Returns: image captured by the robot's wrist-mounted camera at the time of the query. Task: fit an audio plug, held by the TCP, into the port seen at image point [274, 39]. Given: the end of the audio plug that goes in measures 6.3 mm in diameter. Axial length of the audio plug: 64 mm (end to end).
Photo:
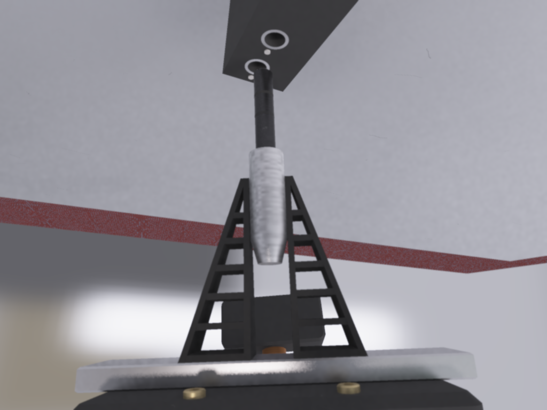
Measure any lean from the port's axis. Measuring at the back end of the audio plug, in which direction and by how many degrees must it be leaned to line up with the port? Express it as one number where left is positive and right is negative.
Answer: +5°

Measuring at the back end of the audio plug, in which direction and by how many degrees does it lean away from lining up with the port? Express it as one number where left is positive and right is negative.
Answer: -5°

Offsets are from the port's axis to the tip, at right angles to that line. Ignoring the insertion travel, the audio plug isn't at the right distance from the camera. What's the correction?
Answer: Bring it closer to the camera.

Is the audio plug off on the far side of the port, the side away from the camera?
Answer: Yes

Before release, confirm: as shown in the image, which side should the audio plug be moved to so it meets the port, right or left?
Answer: Right
